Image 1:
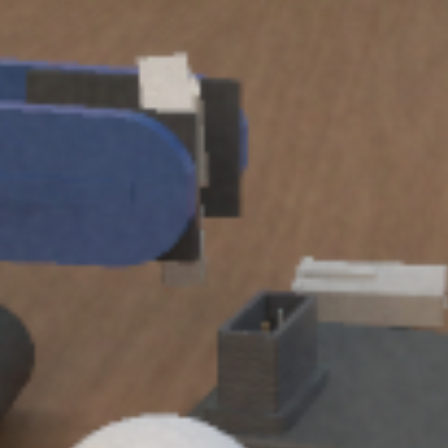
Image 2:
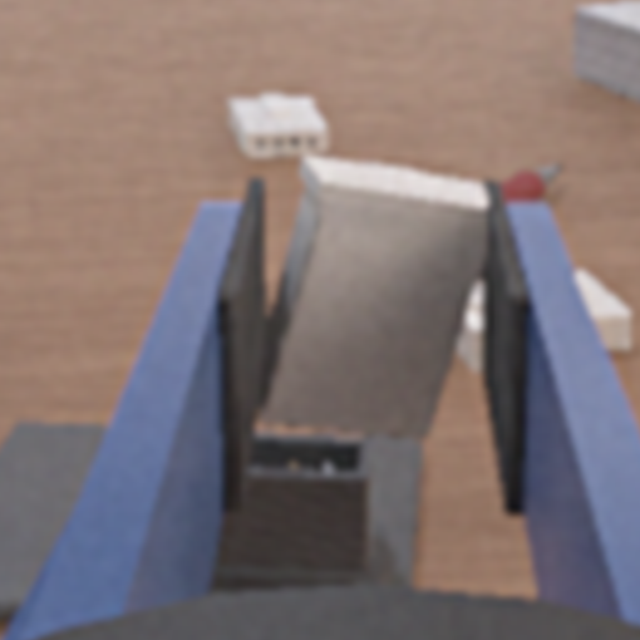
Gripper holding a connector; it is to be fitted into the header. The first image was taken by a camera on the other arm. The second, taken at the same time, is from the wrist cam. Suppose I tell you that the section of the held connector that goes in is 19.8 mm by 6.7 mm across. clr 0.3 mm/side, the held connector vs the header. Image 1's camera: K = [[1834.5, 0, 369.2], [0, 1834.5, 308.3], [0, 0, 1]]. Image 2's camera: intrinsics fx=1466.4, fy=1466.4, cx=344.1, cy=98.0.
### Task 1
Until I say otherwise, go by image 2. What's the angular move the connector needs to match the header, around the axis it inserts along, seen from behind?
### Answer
22 degrees clockwise
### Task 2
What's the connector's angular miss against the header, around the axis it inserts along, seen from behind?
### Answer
22 degrees counterclockwise
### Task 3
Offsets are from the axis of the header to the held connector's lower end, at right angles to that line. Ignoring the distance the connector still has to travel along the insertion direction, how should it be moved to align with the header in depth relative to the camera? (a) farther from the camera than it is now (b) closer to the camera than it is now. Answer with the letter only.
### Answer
a
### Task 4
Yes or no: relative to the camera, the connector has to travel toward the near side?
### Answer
No
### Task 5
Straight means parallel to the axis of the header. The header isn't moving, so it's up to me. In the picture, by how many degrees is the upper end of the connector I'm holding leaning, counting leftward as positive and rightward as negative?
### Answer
-15°
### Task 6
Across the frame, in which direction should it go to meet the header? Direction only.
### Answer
left
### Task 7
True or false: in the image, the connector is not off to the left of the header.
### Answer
True
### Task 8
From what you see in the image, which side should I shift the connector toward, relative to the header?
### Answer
The left
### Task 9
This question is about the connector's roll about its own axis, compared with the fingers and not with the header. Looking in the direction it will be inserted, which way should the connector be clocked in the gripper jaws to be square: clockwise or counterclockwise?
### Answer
Clockwise
